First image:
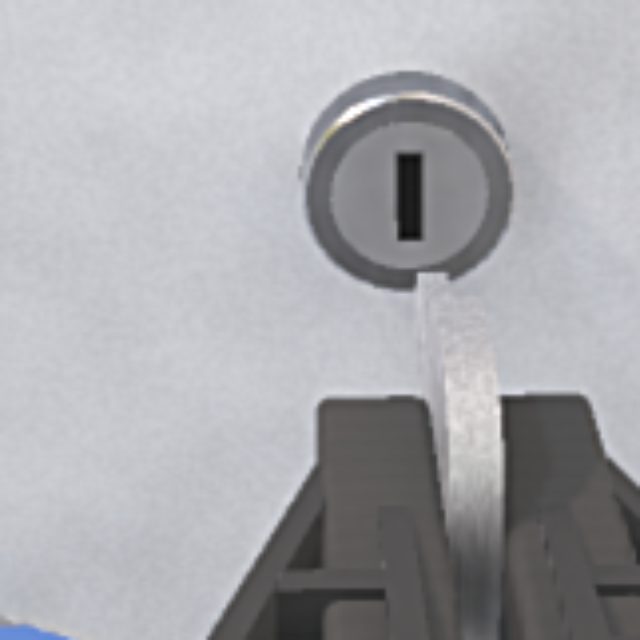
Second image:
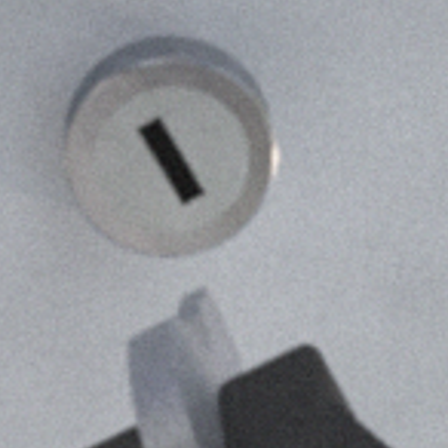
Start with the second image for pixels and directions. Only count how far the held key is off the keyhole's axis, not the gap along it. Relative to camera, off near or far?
Far
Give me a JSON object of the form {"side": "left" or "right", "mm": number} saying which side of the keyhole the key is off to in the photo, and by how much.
{"side": "right", "mm": 0.7}
